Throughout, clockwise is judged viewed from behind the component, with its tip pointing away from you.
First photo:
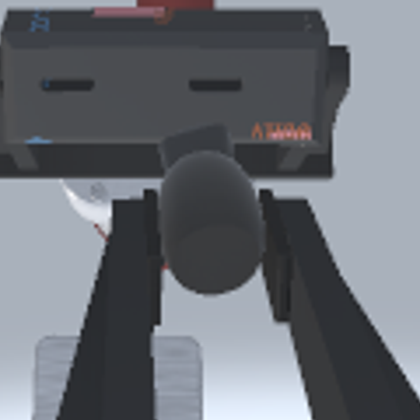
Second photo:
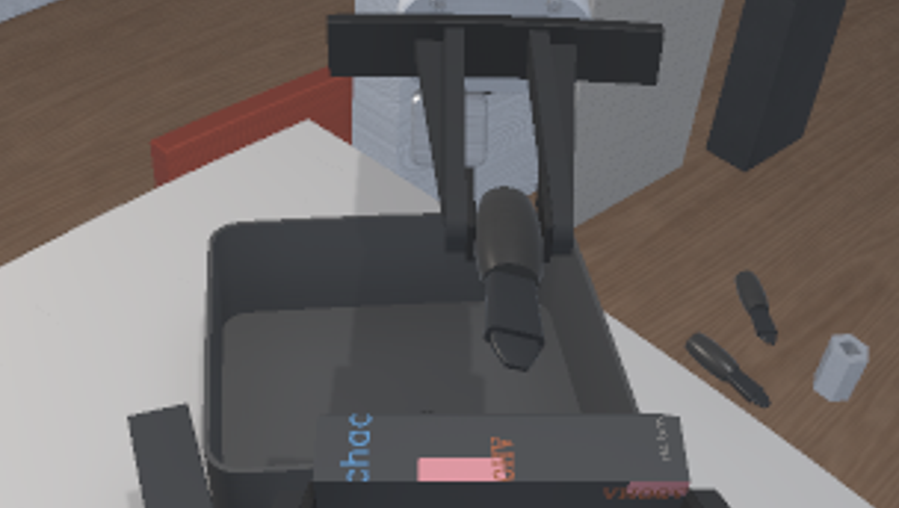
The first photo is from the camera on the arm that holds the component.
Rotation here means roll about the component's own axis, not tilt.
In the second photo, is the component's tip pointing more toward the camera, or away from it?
toward
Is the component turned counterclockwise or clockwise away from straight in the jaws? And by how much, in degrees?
counterclockwise, 15.9°
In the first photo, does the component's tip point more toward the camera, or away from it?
away
